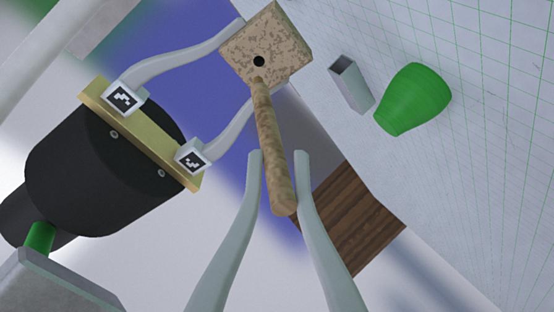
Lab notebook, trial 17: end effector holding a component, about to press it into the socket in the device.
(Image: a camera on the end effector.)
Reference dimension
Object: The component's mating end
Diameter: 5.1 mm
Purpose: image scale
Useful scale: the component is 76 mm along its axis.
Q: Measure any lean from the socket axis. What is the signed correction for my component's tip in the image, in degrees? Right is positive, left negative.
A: 10.2°
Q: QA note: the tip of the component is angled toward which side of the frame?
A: Left
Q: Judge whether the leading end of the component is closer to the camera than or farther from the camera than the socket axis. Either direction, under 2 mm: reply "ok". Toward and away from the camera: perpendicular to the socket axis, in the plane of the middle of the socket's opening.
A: farther
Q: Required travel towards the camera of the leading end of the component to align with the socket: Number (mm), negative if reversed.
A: +5.0
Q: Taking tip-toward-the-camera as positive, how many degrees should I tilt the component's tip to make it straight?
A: -5.0 degrees
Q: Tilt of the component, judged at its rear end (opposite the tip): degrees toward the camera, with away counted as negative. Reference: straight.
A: -5.0°
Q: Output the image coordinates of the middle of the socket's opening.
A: [259, 61]
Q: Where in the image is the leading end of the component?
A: [257, 80]
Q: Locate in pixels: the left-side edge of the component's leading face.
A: [252, 80]
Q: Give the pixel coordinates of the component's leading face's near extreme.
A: [258, 75]
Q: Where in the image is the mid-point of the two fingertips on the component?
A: [278, 152]
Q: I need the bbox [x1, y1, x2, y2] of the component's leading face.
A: [252, 75, 263, 85]
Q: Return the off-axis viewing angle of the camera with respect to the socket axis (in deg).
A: 22.2°
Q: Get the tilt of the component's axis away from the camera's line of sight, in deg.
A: 31.7°
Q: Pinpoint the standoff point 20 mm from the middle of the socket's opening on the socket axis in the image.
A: [256, 78]
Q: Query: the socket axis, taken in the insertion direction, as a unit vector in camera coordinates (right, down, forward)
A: [0.01, -0.60, 0.80]
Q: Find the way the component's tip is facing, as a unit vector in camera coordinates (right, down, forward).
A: [-0.15, -0.68, 0.72]
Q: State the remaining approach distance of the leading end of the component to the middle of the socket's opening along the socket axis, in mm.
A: 10.8 mm
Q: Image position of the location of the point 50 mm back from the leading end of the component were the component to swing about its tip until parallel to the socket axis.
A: [249, 140]
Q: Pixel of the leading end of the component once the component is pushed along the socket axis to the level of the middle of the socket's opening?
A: [258, 71]
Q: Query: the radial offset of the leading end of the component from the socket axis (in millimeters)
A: 5.0 mm
